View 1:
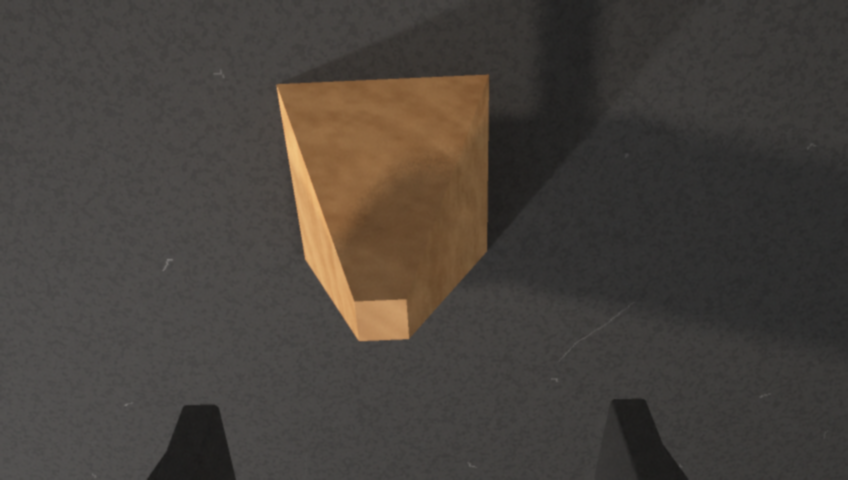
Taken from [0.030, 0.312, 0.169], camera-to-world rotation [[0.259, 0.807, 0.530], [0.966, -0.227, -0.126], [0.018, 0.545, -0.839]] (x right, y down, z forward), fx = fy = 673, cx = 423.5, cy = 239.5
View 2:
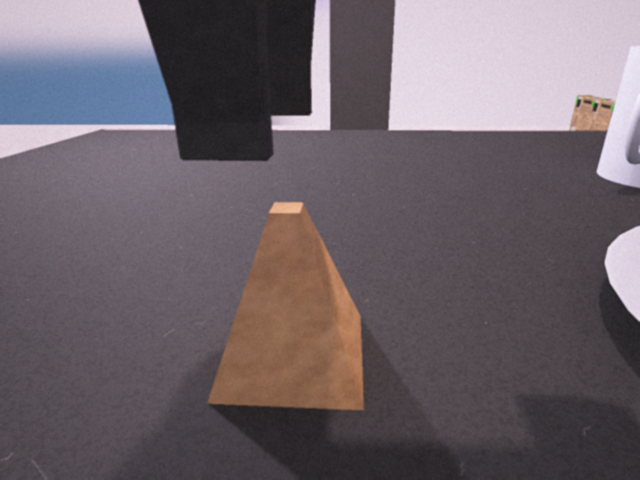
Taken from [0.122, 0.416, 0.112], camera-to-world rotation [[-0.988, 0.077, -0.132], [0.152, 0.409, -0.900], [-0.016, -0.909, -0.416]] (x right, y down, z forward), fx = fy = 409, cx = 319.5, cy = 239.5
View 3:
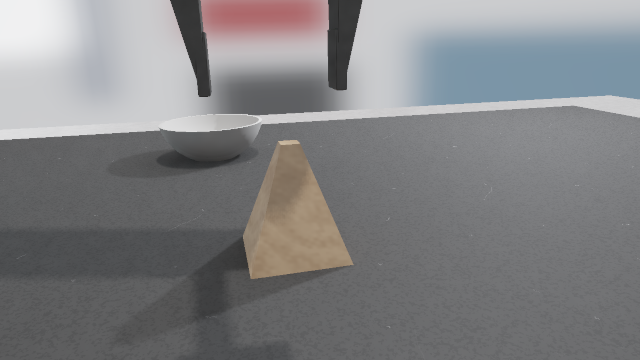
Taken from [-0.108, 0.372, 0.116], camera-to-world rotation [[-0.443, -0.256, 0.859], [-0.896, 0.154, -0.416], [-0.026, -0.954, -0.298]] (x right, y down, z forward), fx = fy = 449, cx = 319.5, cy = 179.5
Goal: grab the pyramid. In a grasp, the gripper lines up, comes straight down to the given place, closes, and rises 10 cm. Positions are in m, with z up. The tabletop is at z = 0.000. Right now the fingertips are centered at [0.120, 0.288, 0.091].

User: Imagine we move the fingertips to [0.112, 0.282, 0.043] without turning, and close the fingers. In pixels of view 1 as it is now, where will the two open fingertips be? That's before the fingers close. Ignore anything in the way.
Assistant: [238, 258] and [521, 255]

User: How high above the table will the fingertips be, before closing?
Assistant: 0.043 m

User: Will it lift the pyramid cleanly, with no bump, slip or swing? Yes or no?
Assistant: Yes
